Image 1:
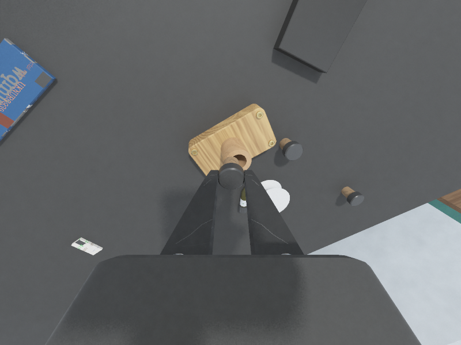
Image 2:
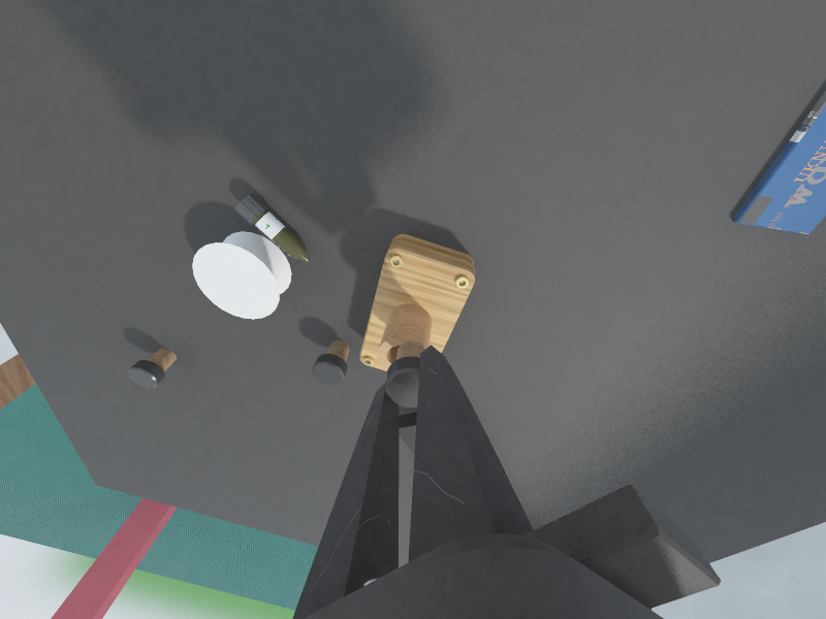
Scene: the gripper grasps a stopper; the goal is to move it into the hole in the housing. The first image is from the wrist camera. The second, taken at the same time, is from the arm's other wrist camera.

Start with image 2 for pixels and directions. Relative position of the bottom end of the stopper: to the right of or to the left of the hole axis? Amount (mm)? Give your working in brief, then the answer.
Tip at (411, 352), hole at (402, 357)
Gap along the axis ≈ 1.2 mm
Pushed straight in, it lands at (412, 351)
Its miss has a component of 8.2 px to the right
Scale that way ≈ 2.31 px/mm
Offset = 8.2 / 2.31 = 3.5 mm
Final answer: 3.5 mm right

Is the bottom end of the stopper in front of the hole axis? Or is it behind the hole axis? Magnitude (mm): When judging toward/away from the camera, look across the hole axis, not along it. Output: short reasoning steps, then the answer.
Image 2: tip at (411, 352), hole at (402, 357)
Image 1: tip at (231, 163), hole at (238, 161)
Let g be the gap along the axis, d the offset away from image 2's camera, and s the offset to the right in image 2
s ≈ 3.5 mm
In image 2 it looks -2.7 mm out along the axis: 0.7 g + 0.71 d - 0.01 s = -2.7
In image 1 it looks -5.6 mm across the axis (right is positive): 0.98 d - 0.22 s = -5.6
Solving: g = 1.2 mm, d = -4.9 mm
Final answer: 4.9 mm in front

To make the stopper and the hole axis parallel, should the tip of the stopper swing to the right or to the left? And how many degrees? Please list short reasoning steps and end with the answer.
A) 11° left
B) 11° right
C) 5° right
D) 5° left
Tip at (411, 352)
20 mm back along its center line: (410, 384)
If it were straight, that would be at (404, 389)
The difference has a component of 5.1 px to the right
At about 2.68 px/mm, that's 5.1 / 2.68 = 1.9 mm
Its tail end leans asin(1.9 / 20) = 5° that way, so its tip points to the left
Final answer: C

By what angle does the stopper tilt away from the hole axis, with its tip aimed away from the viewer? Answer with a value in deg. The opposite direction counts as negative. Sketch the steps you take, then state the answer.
Tip at (411, 352)
20 mm back along its center line: (410, 384)
If it were straight, that would be at (404, 389)
The difference has a component of 5.3 px toward the viewer
At about 1.8 px/mm, that's 5.3 / 1.8 = 2.9 mm
Its tail end leans asin(2.9 / 20) = 8° that way, so its tip points away from the viewer
Final answer: 8

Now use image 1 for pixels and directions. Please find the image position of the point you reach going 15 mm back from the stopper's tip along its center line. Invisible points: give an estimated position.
(231, 173)

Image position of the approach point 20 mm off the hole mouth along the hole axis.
(244, 175)

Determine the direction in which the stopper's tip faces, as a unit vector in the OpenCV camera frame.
[0.00, -0.55, 0.84]

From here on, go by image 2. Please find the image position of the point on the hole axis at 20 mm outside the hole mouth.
(394, 393)

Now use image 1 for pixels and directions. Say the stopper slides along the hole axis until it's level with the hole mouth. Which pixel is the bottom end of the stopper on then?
(230, 162)
